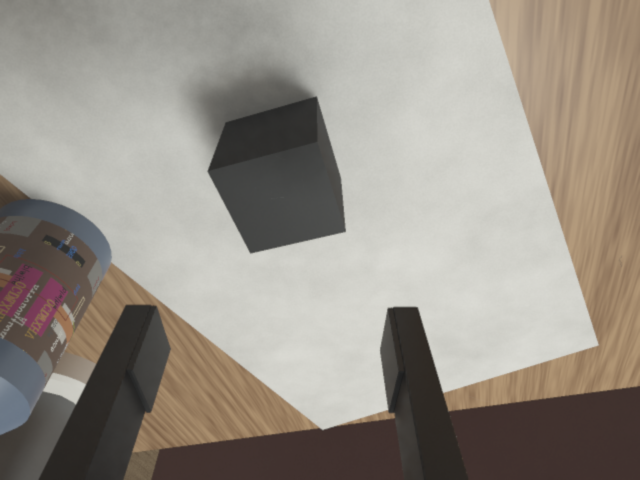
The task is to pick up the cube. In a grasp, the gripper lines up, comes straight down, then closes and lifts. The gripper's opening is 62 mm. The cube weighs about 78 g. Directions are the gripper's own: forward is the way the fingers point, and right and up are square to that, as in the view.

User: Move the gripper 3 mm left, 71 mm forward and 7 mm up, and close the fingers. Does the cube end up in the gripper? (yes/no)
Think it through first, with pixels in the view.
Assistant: Open fingertips: (200, 174) and (356, 176)
Their height above the table: 40 mm
Way in: clear.
The fingers overlap it by 4 mm from their tips.
Width at the pads: 49 mm
Once gripped, the pads press on it about 10° from head-on.
Weight: about 78 g
Center of mass: (283, 175), 11 mm horizontally from the middle of where it's gripped
The pads can hold that.
Answer: yes

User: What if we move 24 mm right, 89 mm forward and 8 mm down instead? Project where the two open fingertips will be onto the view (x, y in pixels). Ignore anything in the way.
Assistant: (275, 184) and (410, 186)
